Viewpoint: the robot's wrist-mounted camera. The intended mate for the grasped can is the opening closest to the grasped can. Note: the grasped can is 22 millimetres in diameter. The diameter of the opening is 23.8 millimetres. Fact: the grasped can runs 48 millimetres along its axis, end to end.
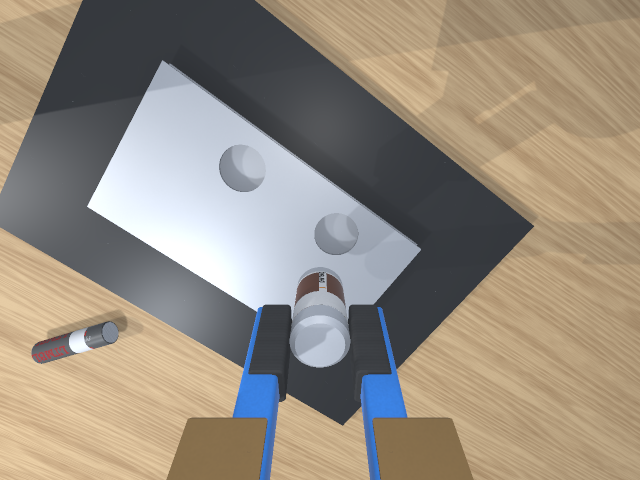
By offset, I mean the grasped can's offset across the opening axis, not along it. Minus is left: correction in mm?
9.4 mm
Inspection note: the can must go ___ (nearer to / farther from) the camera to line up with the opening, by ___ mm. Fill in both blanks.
Nearer to, 18.6 mm
